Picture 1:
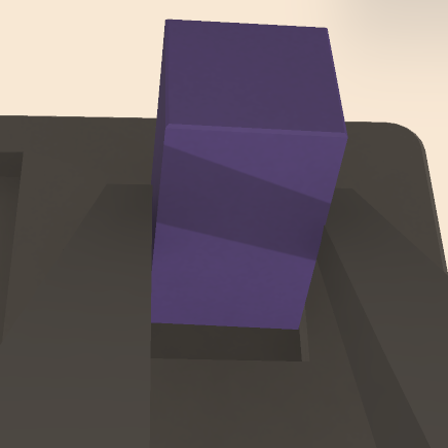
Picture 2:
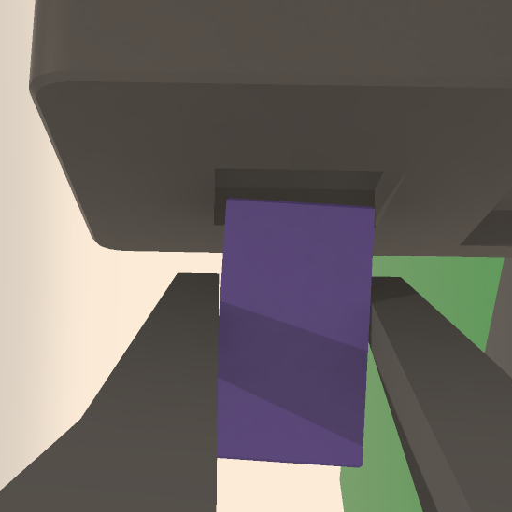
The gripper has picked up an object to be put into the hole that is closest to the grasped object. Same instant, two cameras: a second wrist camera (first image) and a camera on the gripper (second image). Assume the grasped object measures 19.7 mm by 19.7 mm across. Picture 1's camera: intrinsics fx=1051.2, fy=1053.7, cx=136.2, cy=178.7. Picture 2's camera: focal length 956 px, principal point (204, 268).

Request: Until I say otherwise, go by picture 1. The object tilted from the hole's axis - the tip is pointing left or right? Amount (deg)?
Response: Left, 2°
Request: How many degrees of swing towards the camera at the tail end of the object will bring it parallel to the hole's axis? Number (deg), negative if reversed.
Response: 9
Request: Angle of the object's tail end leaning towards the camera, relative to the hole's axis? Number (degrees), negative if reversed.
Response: -9
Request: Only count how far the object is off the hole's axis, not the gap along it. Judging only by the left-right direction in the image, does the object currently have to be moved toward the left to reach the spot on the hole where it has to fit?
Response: Yes
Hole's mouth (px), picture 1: (211, 277)
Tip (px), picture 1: (219, 269)
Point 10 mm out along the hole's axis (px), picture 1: (215, 236)
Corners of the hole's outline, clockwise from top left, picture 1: (122, 201), (296, 204), (309, 361), (116, 357)
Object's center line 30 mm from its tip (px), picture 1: (247, 101)
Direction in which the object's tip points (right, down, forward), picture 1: [-0.05, 0.71, 0.70]
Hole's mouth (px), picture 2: (301, 200)
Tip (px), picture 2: (294, 213)
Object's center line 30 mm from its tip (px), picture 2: (282, 425)
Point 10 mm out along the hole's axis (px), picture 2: (302, 268)
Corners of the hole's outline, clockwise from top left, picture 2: (214, 168), (407, 171), (375, 228), (213, 225)
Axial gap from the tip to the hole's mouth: 2 mm
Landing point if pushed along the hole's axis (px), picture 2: (294, 200)
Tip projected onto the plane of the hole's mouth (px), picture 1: (218, 277)
